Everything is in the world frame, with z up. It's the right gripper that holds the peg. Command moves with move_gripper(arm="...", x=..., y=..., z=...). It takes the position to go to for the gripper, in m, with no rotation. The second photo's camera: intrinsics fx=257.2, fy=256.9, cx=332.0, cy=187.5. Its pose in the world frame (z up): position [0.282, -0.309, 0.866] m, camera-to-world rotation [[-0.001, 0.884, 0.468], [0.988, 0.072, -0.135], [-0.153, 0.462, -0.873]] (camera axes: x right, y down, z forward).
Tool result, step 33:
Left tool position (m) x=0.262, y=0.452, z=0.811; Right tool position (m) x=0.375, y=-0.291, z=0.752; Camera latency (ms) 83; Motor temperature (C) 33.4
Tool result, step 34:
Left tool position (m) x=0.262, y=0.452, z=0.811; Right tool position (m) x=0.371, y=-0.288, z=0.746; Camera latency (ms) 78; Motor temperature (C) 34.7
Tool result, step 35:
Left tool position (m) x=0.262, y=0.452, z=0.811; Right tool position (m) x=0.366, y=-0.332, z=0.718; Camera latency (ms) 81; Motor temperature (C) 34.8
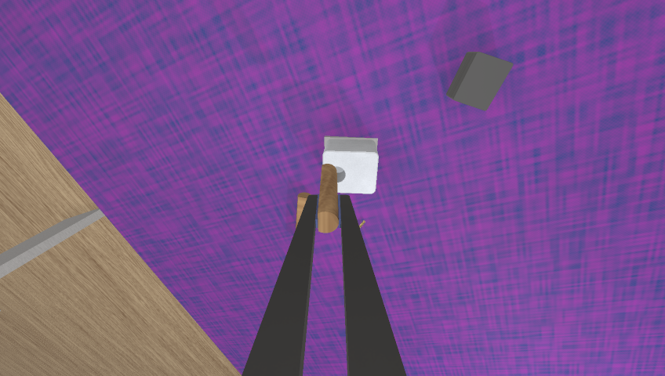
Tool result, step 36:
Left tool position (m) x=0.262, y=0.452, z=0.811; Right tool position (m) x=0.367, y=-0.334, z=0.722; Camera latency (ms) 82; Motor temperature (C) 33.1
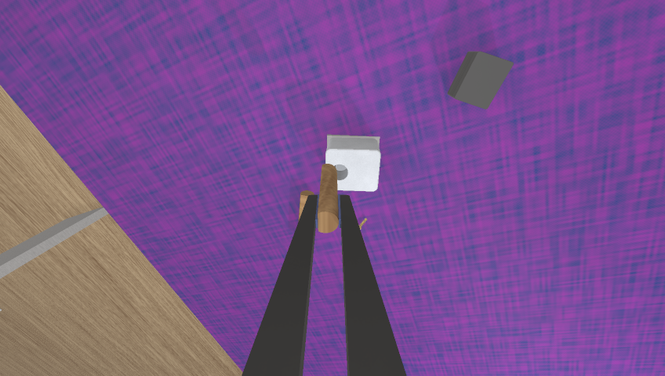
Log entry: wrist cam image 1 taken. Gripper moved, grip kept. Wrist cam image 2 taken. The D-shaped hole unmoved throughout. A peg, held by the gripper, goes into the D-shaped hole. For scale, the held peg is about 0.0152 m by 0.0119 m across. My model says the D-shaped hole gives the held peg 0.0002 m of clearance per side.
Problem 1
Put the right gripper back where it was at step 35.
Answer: move_gripper(arm="right", x=0.366, y=-0.332, z=0.718)
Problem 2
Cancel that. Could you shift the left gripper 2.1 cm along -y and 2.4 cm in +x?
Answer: move_gripper(arm="left", x=0.286, y=0.431, z=0.811)
